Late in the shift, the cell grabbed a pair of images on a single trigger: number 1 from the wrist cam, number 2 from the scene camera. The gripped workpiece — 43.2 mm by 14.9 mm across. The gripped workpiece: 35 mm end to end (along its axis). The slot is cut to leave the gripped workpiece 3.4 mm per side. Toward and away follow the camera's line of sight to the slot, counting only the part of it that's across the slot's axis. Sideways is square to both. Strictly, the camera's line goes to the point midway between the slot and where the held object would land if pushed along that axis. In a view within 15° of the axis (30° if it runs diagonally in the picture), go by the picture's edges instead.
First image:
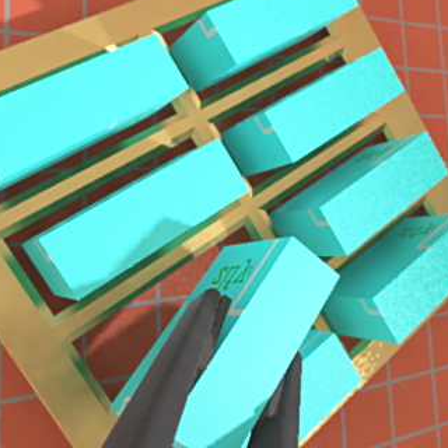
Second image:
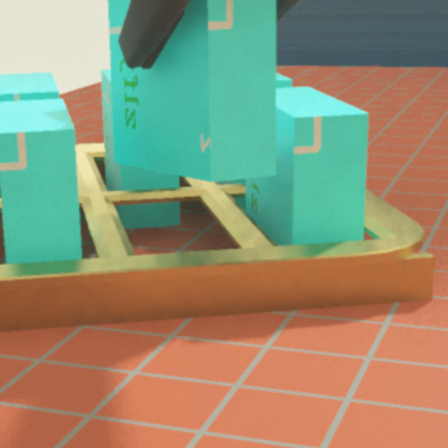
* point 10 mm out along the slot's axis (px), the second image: (170, 173)
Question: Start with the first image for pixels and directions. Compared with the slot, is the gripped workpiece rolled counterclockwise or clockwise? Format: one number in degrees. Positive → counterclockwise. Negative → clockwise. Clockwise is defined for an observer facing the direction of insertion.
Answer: 20
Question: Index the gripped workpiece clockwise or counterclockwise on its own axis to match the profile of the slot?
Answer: clockwise
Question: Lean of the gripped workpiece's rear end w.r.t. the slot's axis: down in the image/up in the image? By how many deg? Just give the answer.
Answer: up, 3 degrees
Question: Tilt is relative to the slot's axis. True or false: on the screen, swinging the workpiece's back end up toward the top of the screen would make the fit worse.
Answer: True
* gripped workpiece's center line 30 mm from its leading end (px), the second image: (186, 22)
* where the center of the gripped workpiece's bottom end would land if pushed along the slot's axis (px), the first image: (181, 334)
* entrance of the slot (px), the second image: (171, 218)
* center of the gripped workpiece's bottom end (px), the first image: (195, 338)
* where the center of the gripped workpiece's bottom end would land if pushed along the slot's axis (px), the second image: (190, 222)
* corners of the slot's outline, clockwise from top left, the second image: (111, 196), (199, 191), (244, 245), (136, 252)
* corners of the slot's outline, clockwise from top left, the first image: (71, 342), (245, 224), (283, 288), (120, 416)
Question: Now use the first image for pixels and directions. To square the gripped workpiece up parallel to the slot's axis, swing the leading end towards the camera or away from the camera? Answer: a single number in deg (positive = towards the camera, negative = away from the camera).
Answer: -3
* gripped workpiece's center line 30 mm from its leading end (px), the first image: (250, 343)
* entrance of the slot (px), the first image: (188, 312)
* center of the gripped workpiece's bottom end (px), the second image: (189, 168)
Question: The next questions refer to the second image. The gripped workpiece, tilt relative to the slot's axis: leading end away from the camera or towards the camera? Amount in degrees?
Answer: towards, 5 degrees
